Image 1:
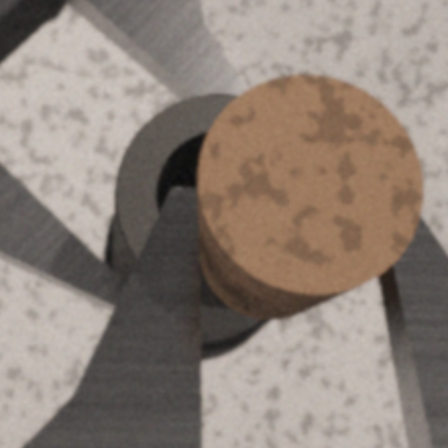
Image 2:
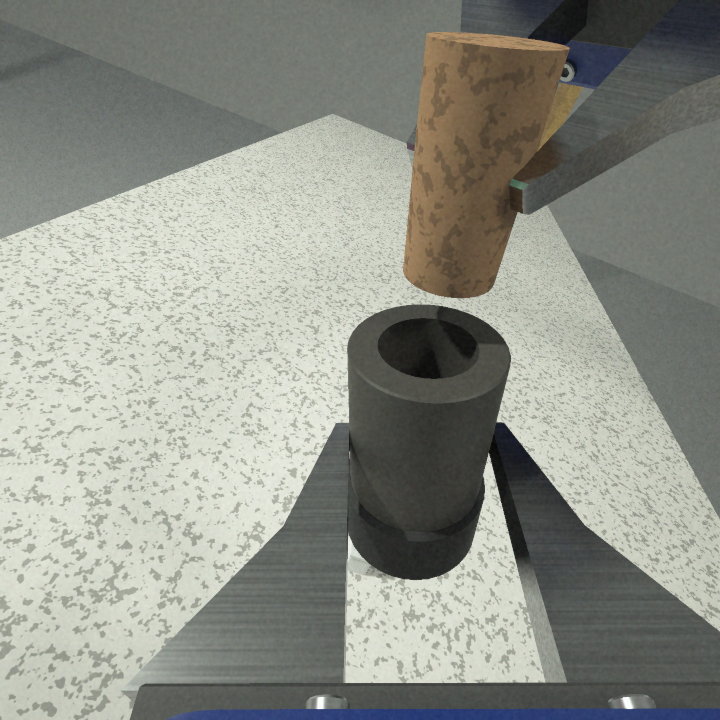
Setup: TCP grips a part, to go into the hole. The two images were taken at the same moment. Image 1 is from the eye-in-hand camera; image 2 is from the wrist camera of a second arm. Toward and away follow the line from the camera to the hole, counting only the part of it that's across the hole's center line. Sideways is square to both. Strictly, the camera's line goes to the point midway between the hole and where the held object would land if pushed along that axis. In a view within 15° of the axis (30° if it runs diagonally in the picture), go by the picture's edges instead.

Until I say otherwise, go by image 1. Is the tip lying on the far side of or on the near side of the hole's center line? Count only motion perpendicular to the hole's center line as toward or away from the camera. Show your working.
Image 1: tip at [268, 248], hole at [224, 195]
Image 2: tip at [448, 274], hole at [428, 345]
Let g be the gap along the axis, d the offset away from image 1's camera, and s the offset to the right in image 1
s ≈ 8.6 mm
In image 1 it looks -3.9 mm out along the axis: 0.28 g + 0.95 d - 0.11 s = -3.9
In image 2 it looks 14.5 mm out along the axis: 0.81 g - 0.22 d + 0.55 s = 14.5
Solving: g = 10.4 mm, d = -6.2 mm
Answer: near side

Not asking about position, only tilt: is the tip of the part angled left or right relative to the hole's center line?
right

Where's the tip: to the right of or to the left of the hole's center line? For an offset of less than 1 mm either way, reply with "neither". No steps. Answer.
right

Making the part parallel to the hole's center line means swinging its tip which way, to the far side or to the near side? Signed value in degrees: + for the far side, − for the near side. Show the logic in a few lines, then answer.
If it were straight, the part would be seen about 15° from end-on
It's seen about 11° from end-on
Its tail end leans 15 - 11 = 4° to the near side, so its tip points to the far side
Answer: -4

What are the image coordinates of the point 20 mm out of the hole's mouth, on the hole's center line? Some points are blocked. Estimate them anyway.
[242, 154]

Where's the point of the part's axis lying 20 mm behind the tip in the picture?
[286, 218]

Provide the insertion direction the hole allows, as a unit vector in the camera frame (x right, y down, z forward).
[-0.04, 0.39, 0.92]

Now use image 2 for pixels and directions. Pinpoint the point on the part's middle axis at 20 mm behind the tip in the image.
[469, 170]

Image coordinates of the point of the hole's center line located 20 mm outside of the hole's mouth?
[438, 251]

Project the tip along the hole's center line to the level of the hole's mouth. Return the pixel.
[442, 318]

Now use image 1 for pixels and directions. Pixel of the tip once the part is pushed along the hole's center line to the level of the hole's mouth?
[256, 264]

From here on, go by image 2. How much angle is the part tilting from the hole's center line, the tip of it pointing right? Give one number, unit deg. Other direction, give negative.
-4

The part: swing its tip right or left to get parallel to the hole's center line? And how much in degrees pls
right, 4°
